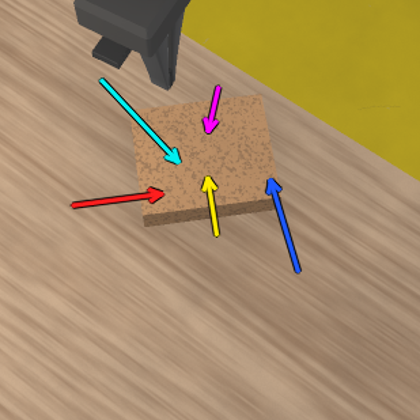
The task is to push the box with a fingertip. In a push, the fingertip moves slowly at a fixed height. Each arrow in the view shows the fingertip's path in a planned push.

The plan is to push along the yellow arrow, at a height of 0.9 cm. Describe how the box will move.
It slides along with almost no turn.

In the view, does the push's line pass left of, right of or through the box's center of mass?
Through it

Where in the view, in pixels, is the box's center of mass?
(203, 159)

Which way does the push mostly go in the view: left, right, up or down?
up

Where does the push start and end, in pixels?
From (216, 234) to (207, 178)
